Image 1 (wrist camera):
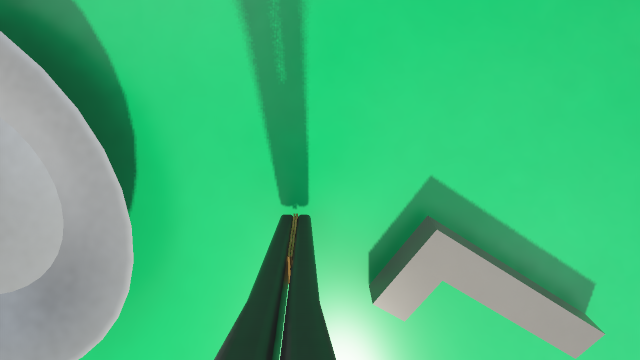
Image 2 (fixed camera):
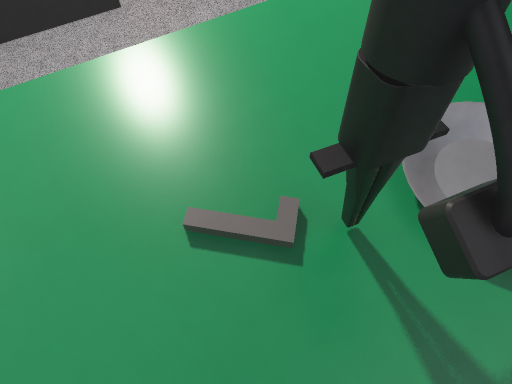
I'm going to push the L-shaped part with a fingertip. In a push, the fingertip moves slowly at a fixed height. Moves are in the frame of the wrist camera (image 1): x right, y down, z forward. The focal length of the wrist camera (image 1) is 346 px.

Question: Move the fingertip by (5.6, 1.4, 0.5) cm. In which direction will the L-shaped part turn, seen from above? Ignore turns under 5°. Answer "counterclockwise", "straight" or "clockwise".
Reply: straight
